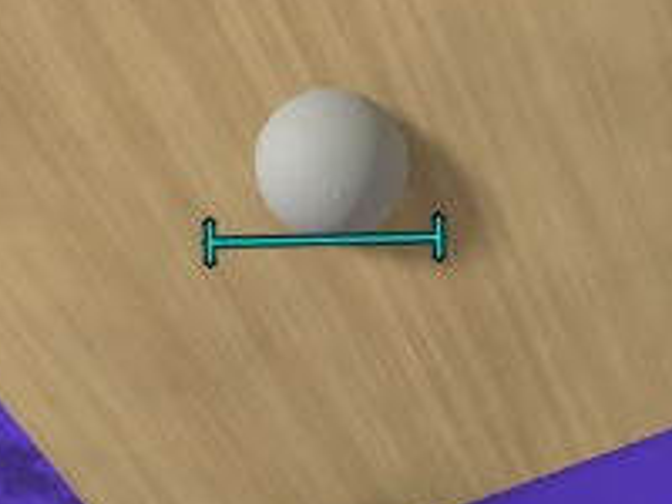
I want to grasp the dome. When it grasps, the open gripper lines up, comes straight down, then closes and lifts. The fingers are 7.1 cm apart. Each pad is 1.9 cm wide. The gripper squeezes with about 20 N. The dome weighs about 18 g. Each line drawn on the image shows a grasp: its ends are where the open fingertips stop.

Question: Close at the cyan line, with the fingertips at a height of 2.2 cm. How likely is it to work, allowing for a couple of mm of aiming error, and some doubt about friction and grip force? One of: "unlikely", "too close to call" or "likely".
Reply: unlikely
